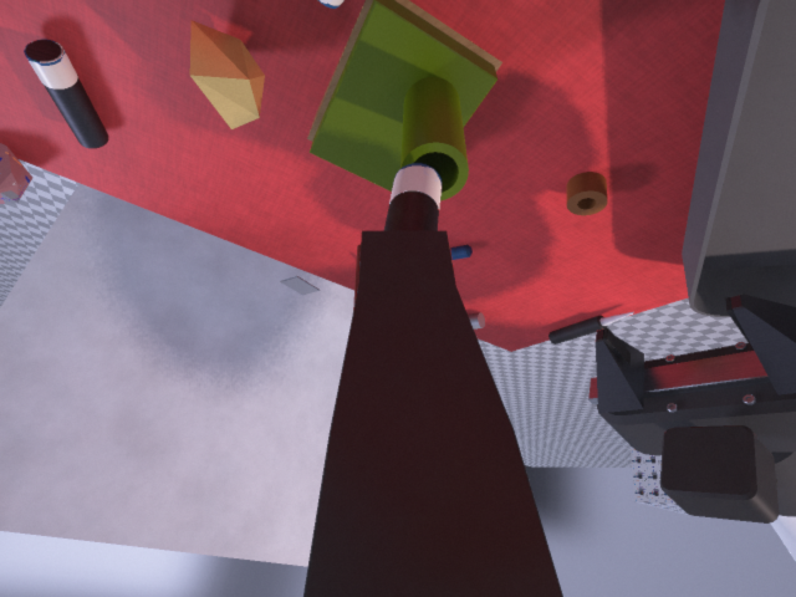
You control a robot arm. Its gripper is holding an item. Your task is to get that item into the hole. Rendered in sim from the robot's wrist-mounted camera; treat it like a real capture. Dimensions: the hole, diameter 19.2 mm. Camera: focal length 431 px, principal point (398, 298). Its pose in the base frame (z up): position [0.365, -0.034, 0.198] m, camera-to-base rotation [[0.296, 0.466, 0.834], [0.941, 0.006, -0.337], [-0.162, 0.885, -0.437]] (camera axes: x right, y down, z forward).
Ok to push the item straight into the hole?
Not yet. Swing the item's tail end 5 degrees right, pivoting on its tip. Shift the item 6.5 mm right. Then push it straight in.

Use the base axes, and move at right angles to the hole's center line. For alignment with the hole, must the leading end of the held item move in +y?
yes

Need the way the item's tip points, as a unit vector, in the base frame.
[0.21, -0.11, -0.97]

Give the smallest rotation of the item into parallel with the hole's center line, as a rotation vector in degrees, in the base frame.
[-5, 1, -1]

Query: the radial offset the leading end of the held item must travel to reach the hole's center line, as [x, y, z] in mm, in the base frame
[1.6, 6.2, -0.9]
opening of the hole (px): (434, 173)
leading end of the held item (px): (417, 183)
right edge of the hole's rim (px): (458, 172)
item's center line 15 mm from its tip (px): (414, 208)
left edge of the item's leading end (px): (394, 183)
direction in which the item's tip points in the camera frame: [0.12, -0.76, 0.64]
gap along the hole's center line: 6.4 mm
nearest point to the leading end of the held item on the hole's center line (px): (434, 183)
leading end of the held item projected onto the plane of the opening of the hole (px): (417, 174)
